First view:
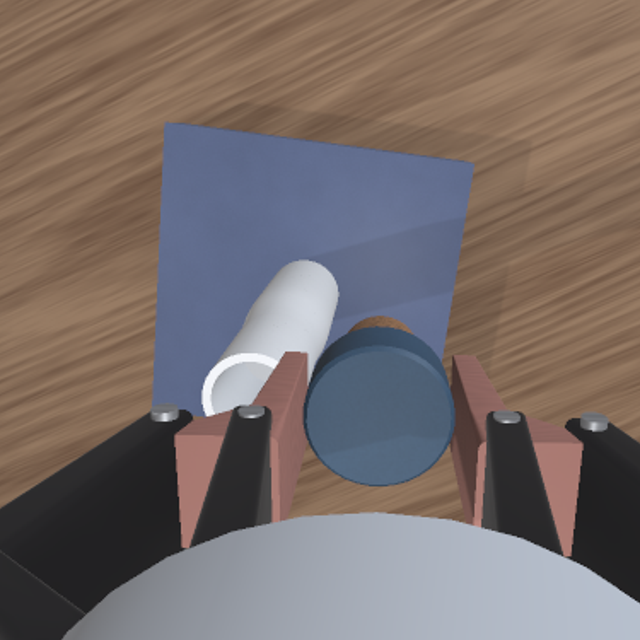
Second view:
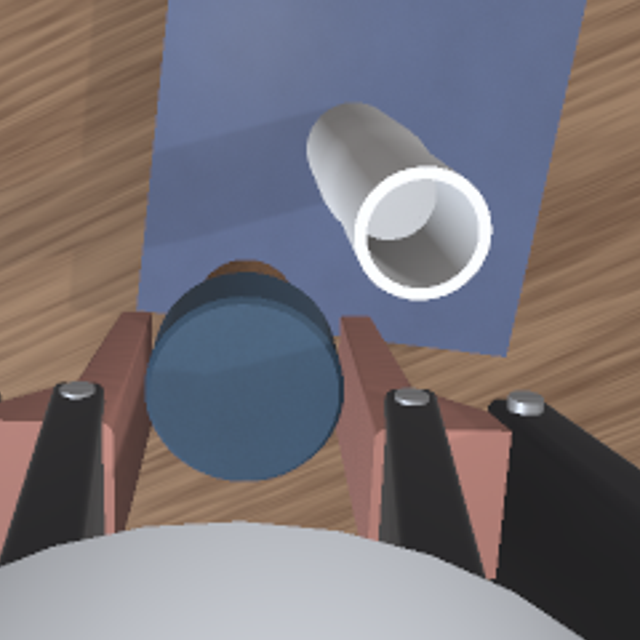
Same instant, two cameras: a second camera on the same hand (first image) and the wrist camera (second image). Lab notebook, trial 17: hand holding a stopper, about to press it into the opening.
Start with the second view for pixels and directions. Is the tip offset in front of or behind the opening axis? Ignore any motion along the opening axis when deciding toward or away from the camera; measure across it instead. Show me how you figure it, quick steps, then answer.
The second view: tip at [246, 308], opening at [422, 234]
The first view: tip at [380, 353], opening at [251, 400]
Let g be the gap along the axis, d the offset away from the second view's camera, and s the offset to the right in the second view
s ≈ -41.6 mm
In the second view it looks -11.2 mm out along the axis: 0.3 g + 0.89 d + 0.34 s = -11.2
In the first view it looks -27.5 mm out along the axis: 0.42 g - 0.63 d + 0.66 s = -27.5
Solving: g = 3.2 mm, d = 2.2 mm
So: behind
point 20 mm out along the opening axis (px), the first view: [237, 428]
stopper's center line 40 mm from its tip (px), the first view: [378, 408]
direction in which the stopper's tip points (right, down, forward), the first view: [0.01, -0.27, 0.96]
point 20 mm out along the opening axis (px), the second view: [441, 258]
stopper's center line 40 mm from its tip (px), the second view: [244, 379]
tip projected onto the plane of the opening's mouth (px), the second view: [246, 304]
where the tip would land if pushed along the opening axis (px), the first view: [380, 349]

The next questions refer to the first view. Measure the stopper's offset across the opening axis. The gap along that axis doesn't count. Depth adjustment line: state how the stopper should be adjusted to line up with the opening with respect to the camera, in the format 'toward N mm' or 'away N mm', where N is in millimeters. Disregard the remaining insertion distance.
away 26.2 mm

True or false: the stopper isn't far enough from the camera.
True

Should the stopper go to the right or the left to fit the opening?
It should go to the left.

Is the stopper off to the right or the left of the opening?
It's off to the right.
